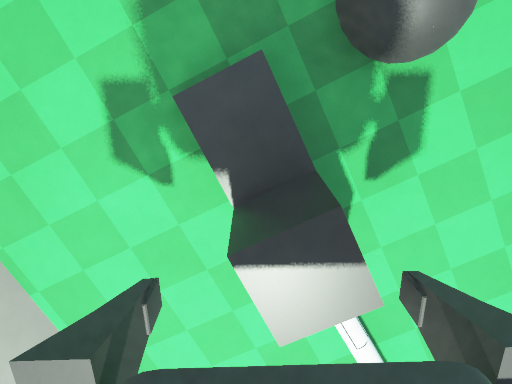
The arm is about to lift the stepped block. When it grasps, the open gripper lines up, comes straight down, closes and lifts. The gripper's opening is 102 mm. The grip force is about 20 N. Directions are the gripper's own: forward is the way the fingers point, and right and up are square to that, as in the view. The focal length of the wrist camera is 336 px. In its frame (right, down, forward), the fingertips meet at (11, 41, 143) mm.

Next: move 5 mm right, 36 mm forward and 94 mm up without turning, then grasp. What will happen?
The fingers miss it, and close on air.
